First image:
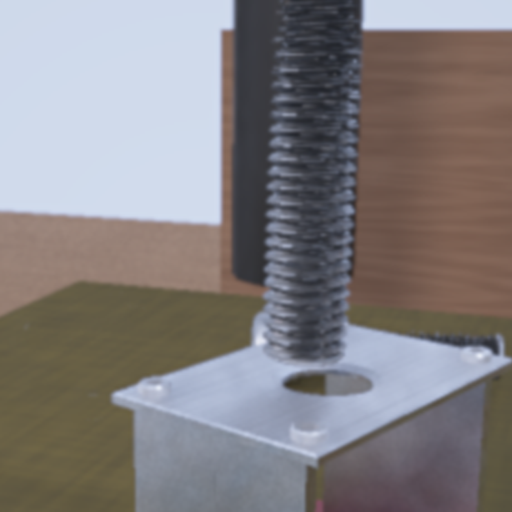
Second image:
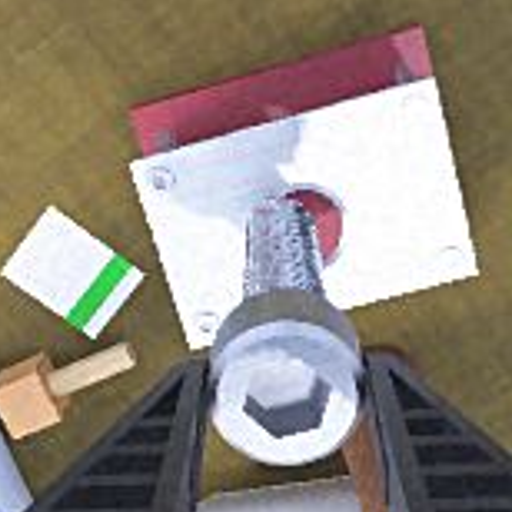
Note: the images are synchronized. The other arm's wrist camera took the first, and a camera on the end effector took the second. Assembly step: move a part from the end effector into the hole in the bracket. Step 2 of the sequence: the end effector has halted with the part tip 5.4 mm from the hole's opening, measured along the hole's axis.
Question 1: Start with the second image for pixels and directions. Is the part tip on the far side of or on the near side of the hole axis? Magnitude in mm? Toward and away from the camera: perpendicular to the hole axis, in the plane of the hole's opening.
Near side, 1 mm

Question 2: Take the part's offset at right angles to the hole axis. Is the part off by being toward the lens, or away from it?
Toward the lens, 1 mm.

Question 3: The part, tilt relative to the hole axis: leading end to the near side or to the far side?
Near side

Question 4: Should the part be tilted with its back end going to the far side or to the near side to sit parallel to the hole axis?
Near side

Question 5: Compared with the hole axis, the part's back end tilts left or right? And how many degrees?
0°

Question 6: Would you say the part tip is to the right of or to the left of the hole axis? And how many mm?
Left, 5 mm
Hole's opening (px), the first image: [327, 378]
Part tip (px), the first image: [303, 354]
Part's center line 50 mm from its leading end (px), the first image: [315, 84]
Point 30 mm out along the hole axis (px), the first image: [331, 223]
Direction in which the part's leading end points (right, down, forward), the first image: [-0.02, 0.97, 0.26]
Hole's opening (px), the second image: [304, 228]
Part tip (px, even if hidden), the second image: [281, 231]
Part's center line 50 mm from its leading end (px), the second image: [284, 318]
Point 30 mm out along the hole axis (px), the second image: [308, 270]
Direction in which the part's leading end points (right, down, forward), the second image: [-0.01, -0.41, 0.91]
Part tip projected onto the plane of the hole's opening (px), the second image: [281, 224]
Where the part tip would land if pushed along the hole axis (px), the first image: [303, 381]

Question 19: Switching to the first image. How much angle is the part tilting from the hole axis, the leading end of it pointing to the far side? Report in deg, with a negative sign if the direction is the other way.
1
